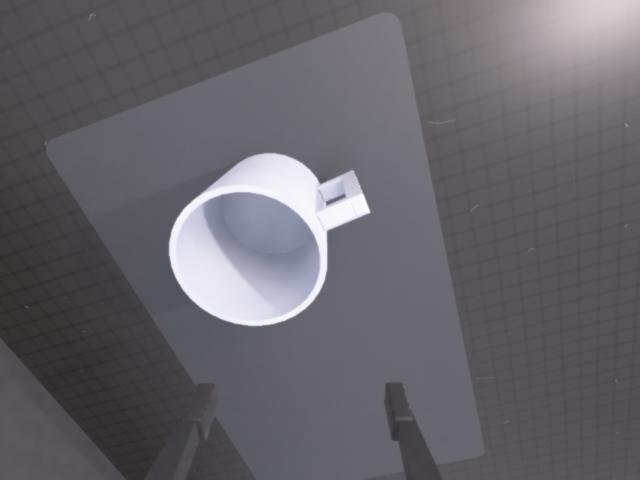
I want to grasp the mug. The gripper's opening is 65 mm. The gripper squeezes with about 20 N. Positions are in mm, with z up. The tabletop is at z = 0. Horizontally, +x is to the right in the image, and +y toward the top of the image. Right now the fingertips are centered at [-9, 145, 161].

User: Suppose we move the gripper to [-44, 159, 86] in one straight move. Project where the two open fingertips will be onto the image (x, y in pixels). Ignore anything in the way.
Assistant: [191, 267] and [303, 266]

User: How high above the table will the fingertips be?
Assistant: 86 mm

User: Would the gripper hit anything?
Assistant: Yes.

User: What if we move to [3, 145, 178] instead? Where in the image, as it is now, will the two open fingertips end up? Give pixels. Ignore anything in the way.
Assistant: [236, 432] and [427, 431]

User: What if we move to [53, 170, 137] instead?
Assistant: [372, 304] and [527, 302]

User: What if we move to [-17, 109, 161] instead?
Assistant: [207, 453] and [358, 453]

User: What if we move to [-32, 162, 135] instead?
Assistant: [177, 315] and [325, 313]

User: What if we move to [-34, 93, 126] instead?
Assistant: [200, 409] and [319, 408]

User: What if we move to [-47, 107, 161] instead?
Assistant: [140, 455] and [289, 455]
